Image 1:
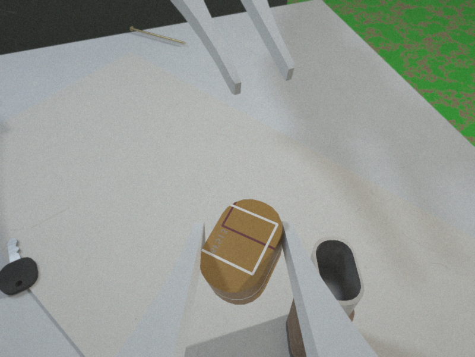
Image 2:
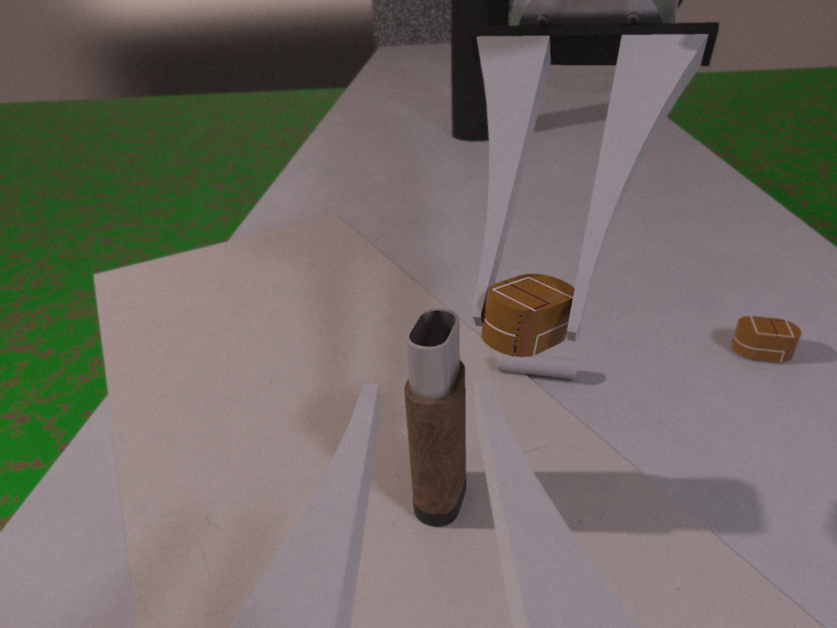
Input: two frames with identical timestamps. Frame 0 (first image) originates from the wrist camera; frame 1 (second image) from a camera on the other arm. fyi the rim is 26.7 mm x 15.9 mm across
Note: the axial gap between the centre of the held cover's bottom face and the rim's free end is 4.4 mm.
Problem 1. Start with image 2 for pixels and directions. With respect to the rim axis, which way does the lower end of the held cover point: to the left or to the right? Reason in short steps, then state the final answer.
Lower end at x=524, y=335
10 mm back along its center line: x=529, y=309
If it were straight, that would be at x=525, y=310
The difference has a component of 3.9 px to the right
At about 3.08 px/mm, that's 3.9 / 3.08 = 1.3 mm
Its top leans asin(1.3 / 10) = 7° that way, so its lower end points to the left
So: Left

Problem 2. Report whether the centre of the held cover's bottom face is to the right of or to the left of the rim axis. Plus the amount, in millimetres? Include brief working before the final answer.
Lower end at x=524, y=335, rim at x=433, y=327
Gap along the axis ≈ 4.4 mm
Pushed straight on, it lands at x=523, y=345
Its miss has a component of 90.5 px to the right
Scale that way ≈ 2.85 px/mm
Offset = 90.5 / 2.85 = 31.8 mm
So: Right, 31.8 mm

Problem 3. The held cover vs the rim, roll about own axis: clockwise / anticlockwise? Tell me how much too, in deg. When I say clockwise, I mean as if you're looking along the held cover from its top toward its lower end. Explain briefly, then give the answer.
Across its lower end, its midline runs from x=500, y=322 to x=549, y=349
Matched to the rim, that would run from x=493, y=328 to x=555, y=342
So it's rolled about 30° clockwise
So: Clockwise, 30 degrees

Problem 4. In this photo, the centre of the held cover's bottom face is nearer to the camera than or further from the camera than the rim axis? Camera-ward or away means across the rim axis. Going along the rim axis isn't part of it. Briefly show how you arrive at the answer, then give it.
Image 2: lower end at x=524, y=335, rim at x=433, y=327
Image 1: lower end at x=246, y=259, rim at x=337, y=268
Let g be the gap along the axis, d the offset away from image 2's camera, and s the offset to the right in image 2
s ≈ 31.8 mm
In image 2 it looks -3.9 mm out along the axis: 0.83 g + 0.56 d - 0.05 s = -3.9
In image 1 it looks -12.2 mm out along the axis: 0.47 g - 0.6 d - 0.65 s = -12.2
Solving: g = 4.4 mm, d = -10.7 mm
So: Nearer

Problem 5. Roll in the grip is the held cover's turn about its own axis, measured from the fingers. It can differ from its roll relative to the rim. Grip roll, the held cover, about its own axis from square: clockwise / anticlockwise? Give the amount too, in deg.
Clockwise, 28 degrees

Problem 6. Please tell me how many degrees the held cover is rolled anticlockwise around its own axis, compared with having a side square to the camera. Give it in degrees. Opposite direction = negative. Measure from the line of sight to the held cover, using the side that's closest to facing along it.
-34

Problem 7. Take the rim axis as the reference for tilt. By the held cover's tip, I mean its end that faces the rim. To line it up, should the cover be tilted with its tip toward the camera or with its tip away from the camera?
Tilt it 5° with its tip away from the camera.

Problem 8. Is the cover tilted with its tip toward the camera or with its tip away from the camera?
It's tilted 5° with its tip toward the camera.

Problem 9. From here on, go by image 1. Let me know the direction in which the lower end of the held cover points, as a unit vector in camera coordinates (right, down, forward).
[0.12, 0.52, 0.84]

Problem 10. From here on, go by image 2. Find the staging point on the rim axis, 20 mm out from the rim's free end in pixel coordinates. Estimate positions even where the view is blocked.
x=430, y=279

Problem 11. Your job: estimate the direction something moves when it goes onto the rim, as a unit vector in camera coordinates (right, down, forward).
[0.05, 0.84, 0.54]

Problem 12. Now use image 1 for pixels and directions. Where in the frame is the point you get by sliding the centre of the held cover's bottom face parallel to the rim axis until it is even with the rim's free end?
x=246, y=265
